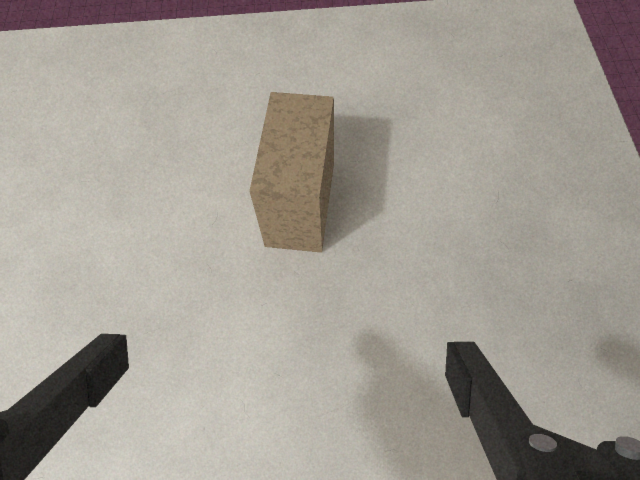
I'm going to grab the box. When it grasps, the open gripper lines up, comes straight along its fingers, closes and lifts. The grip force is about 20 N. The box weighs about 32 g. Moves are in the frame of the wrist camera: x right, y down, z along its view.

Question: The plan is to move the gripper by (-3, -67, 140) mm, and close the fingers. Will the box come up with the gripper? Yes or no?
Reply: Yes

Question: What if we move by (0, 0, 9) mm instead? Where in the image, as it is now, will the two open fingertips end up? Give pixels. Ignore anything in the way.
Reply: (139, 345) and (438, 351)

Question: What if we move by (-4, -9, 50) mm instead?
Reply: (165, 298) and (400, 303)

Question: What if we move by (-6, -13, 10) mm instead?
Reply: (122, 298) and (418, 304)

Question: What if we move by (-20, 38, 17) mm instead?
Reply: (83, 461) and (366, 470)

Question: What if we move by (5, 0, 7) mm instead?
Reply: (153, 346) and (457, 353)

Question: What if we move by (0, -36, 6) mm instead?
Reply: (136, 222) and (440, 226)

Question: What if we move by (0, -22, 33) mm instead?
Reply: (163, 267) and (422, 271)

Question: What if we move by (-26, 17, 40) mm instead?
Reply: (96, 375) and (343, 381)
